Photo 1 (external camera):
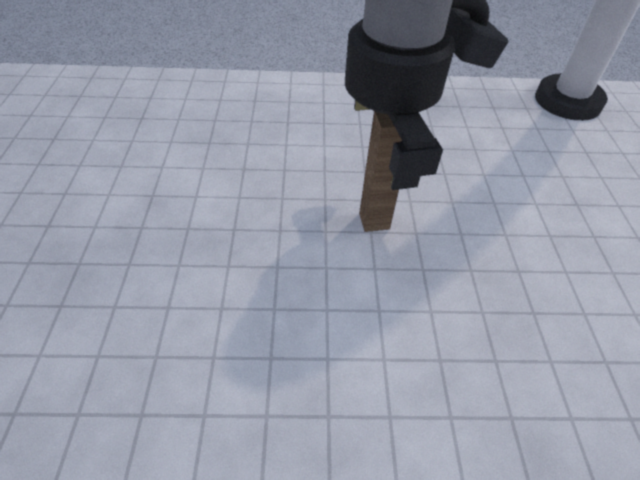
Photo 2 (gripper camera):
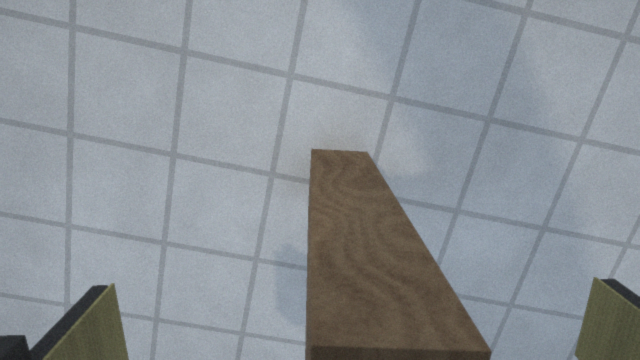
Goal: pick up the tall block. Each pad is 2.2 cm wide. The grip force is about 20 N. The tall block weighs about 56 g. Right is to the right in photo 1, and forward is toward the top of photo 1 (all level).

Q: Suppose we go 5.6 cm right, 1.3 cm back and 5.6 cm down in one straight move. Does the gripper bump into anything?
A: Yes.
